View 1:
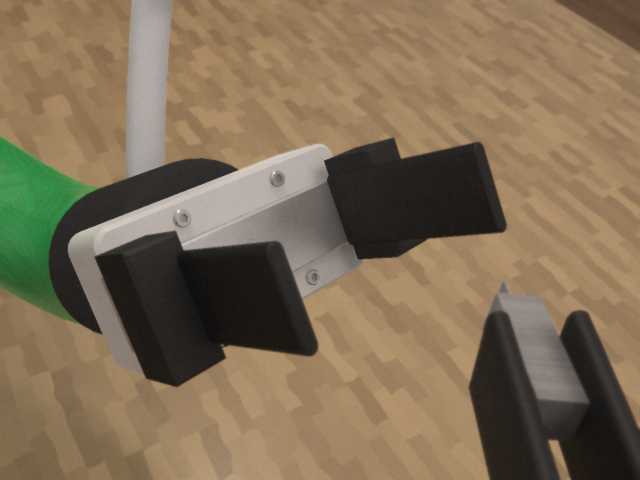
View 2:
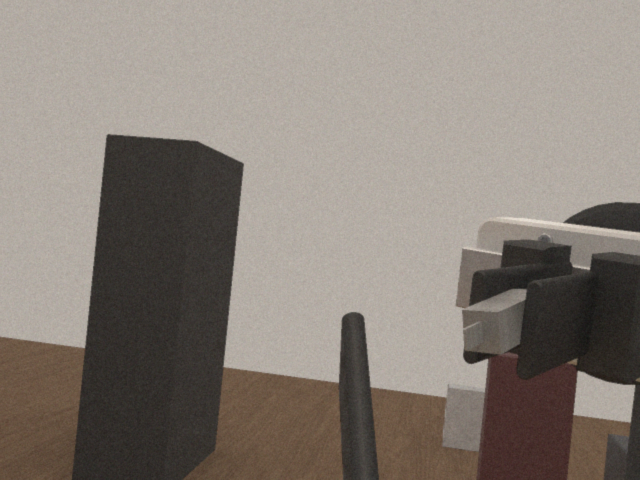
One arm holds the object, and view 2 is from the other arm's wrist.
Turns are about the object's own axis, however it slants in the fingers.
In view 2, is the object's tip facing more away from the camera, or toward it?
Toward
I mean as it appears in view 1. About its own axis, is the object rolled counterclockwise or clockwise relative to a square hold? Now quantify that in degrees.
Clockwise, 9°
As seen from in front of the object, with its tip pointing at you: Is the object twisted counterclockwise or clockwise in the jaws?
Counterclockwise
